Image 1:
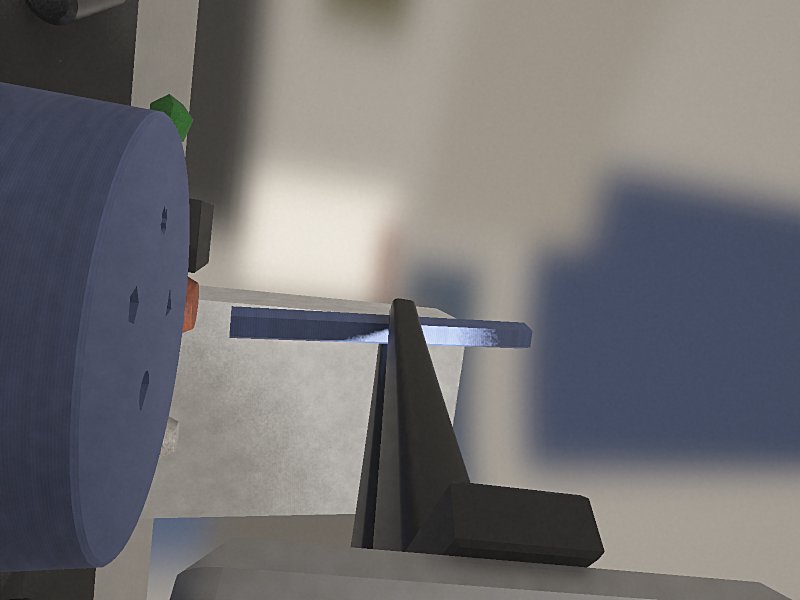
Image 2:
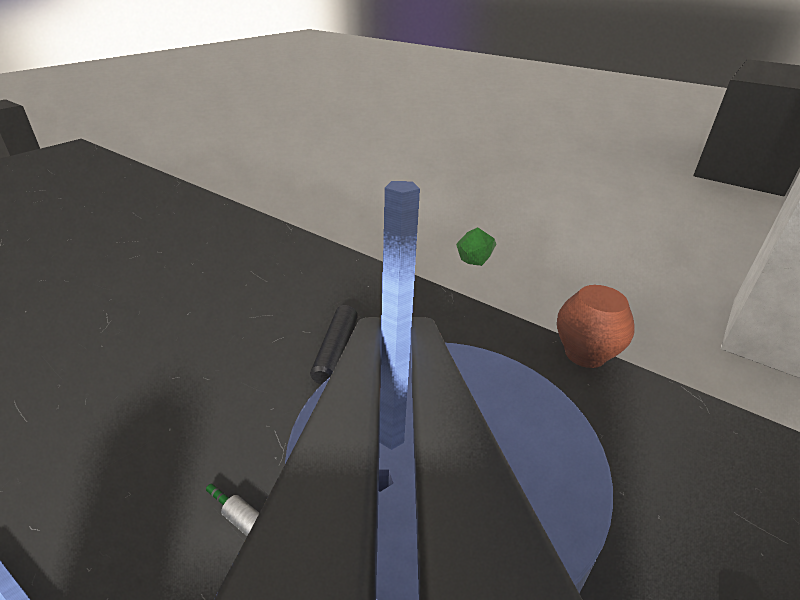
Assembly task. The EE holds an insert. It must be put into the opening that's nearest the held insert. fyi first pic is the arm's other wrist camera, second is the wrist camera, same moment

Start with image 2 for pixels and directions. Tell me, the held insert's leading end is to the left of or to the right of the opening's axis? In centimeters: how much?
right, 0.3 cm
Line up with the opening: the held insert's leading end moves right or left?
left
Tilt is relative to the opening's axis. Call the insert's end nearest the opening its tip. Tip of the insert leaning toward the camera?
Yes
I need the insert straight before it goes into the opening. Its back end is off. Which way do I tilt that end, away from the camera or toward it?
Toward the camera.
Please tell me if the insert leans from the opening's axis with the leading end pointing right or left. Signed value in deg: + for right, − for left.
-1
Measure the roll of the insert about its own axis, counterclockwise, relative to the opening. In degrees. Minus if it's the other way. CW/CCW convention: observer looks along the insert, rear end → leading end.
1
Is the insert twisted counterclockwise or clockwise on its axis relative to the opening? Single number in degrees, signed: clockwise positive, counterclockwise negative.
-1
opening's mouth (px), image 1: [133, 306]
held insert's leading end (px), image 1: [230, 323]
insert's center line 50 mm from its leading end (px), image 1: [424, 332]
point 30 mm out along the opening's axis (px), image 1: [272, 317]
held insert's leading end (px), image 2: [391, 439]
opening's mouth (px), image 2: [380, 479]
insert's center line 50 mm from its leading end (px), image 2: [397, 304]
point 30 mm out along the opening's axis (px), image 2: [380, 419]
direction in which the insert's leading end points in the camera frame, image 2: [-0.04, 0.85, 0.53]
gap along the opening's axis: 2.1 cm
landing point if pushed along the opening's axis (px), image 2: [390, 478]
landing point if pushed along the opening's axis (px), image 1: [135, 315]
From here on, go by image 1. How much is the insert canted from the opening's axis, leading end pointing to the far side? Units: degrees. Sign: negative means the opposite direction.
-3
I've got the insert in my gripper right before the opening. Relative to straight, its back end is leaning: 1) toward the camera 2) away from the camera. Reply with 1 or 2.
2
